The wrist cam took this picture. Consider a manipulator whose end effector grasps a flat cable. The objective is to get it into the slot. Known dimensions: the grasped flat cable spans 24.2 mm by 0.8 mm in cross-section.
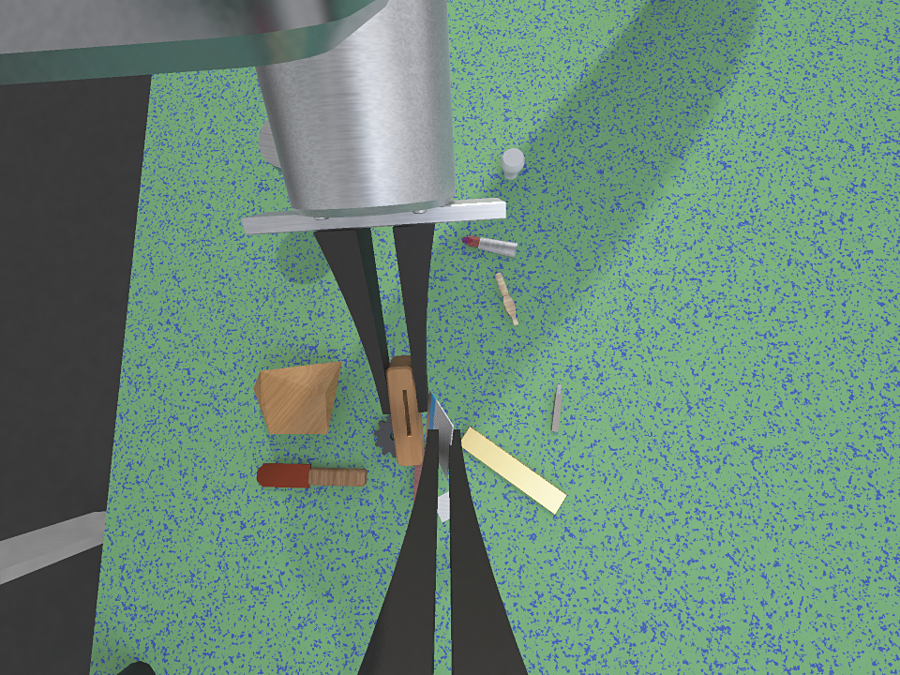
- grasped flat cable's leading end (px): [428, 413]
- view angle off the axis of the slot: 31°
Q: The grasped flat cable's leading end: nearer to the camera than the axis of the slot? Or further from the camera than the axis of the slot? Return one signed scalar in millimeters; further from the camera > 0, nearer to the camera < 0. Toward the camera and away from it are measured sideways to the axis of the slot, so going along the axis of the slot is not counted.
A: -2.5
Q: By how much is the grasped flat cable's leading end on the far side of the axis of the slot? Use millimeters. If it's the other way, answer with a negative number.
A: -2.5
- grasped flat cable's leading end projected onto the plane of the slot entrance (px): [428, 412]
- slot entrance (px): [407, 413]
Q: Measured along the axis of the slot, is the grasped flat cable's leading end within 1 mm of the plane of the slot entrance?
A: yes
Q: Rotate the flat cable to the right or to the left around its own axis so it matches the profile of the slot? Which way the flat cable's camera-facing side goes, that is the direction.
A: left
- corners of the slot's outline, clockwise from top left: [402, 390], [406, 390], [411, 436], [407, 436]
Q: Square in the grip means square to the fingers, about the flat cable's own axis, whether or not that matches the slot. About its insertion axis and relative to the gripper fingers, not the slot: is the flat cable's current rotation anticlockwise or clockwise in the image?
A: clockwise
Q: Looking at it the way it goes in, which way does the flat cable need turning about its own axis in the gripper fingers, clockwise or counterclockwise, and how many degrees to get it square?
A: 5° counterclockwise
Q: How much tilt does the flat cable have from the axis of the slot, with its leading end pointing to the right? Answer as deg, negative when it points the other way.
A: -18
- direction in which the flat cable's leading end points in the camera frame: [-0.33, -0.28, 0.90]
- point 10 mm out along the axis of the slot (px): [404, 425]
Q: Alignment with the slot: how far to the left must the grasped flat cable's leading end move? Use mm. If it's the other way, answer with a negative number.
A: 10.0
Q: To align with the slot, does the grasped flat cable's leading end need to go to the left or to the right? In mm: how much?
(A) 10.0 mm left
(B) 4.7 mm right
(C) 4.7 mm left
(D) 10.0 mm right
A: A
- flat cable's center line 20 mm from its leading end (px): [440, 435]
